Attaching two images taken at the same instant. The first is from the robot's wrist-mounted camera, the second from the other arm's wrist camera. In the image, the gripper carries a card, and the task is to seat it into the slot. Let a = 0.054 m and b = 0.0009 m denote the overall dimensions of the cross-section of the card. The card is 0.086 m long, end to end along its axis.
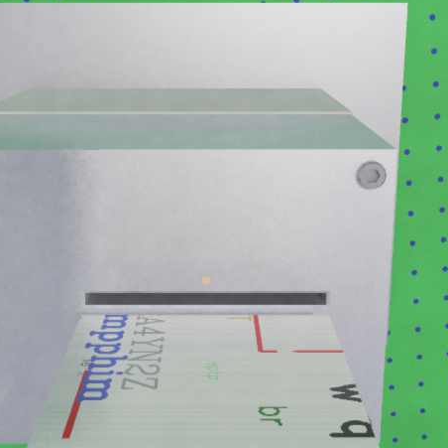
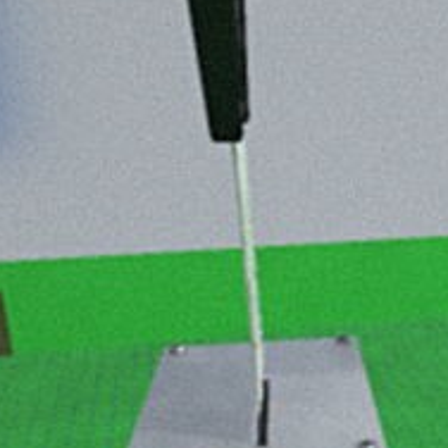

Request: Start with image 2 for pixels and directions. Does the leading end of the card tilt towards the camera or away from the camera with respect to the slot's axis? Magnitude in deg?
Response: 0°
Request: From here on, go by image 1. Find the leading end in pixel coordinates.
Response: [205, 316]
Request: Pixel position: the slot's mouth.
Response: [205, 300]
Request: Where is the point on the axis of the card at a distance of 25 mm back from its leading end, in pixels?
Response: [204, 367]
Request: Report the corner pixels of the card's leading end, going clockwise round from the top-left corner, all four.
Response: [87, 314], [322, 314], [322, 318], [87, 318]
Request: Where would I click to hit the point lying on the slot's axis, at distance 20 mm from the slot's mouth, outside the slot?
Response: [205, 335]
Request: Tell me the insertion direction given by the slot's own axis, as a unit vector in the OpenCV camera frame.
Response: [0.00, -0.25, 0.97]
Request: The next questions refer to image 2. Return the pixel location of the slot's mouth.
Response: [262, 408]
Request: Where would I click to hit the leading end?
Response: [260, 377]
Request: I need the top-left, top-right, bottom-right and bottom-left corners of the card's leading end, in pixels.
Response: [260, 351], [263, 350], [261, 408], [258, 409]
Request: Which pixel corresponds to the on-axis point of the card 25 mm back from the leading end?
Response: [253, 301]
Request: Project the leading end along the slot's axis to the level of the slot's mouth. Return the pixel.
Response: [263, 408]
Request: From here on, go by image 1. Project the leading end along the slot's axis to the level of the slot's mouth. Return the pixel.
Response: [205, 299]
